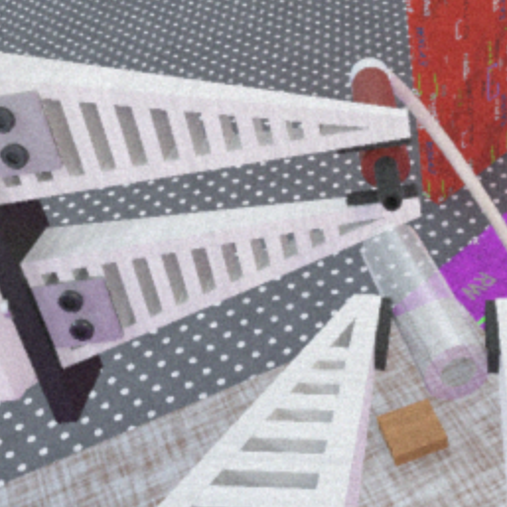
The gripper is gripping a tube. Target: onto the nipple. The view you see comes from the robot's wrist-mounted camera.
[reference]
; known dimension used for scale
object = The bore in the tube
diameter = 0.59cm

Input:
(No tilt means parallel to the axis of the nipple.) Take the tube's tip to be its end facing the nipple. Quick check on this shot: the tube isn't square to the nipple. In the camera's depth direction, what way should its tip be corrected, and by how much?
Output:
Away from the camera, 6°
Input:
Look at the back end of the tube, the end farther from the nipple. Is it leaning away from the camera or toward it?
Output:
Away
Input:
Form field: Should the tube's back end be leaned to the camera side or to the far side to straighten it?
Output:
The back end should be leaned 6° to the camera side.
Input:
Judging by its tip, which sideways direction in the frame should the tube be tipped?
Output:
Right
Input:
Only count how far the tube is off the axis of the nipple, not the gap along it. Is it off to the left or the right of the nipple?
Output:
left
